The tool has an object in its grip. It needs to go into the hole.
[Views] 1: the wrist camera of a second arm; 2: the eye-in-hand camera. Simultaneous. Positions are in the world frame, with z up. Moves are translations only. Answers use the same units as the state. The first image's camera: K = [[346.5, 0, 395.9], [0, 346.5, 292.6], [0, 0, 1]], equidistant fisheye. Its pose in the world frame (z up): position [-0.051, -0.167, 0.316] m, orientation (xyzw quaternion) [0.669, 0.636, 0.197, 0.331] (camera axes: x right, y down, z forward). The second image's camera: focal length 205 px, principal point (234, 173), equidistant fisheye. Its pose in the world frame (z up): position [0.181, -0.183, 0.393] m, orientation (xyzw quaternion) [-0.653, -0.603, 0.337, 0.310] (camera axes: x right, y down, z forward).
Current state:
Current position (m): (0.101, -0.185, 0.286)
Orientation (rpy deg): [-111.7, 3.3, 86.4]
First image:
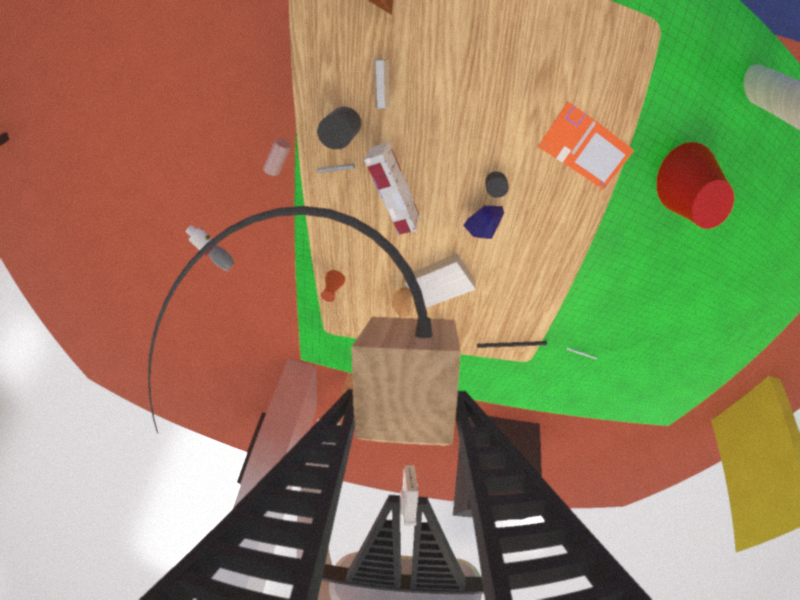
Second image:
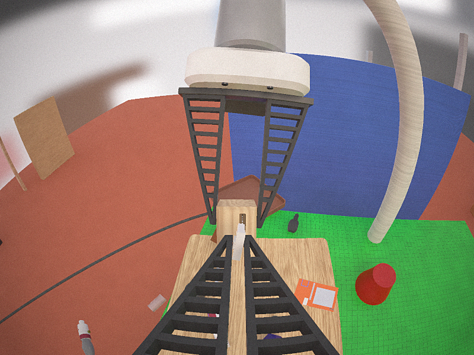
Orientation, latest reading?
[-111.7, 3.3, 86.4]
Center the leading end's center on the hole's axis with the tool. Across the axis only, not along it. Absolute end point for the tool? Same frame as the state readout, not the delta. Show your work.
Now at (0.101, -0.185, 0.286)
Move by (0.000, 0.003, 0.000)
x: 0.101 + 0.000 = 0.101
y: -0.185 + 0.003 = -0.182
z: 0.286 + 0.000 = 0.286
So: (0.101, -0.182, 0.286)
